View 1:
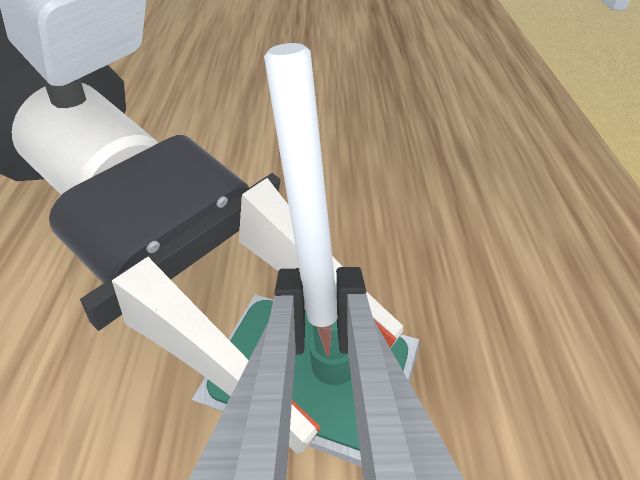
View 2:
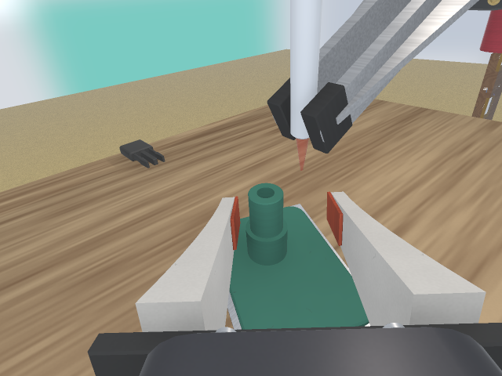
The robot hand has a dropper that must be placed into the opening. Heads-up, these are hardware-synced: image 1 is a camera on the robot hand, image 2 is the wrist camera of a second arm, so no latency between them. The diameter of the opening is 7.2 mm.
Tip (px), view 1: x=328, y=354
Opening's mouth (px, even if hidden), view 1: x=332, y=312
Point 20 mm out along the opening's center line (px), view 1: x=330, y=274
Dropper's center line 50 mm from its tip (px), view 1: x=311, y=230
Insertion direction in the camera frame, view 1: [0.05, 0.72, 0.69]
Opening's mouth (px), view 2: x=265, y=192
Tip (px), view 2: x=301, y=169
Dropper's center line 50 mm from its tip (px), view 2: x=304, y=45
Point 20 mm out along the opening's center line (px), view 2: x=264, y=148
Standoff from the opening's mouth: 3.2 mm
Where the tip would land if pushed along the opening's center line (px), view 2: x=301, y=176
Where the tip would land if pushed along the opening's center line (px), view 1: x=328, y=360
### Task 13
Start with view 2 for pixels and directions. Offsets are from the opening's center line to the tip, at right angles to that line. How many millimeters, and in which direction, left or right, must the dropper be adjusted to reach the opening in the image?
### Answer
14.6 mm, left
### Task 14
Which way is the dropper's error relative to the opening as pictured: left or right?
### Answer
Right
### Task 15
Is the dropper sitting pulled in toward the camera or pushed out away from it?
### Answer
Pushed out away from the camera, 12.2 mm.
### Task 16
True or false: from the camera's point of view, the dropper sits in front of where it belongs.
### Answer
False
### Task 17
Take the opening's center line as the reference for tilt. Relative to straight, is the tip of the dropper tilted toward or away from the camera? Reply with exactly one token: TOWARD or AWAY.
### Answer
AWAY
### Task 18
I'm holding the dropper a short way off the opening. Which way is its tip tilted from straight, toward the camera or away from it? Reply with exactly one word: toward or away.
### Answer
away
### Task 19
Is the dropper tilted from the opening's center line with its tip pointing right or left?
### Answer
Right
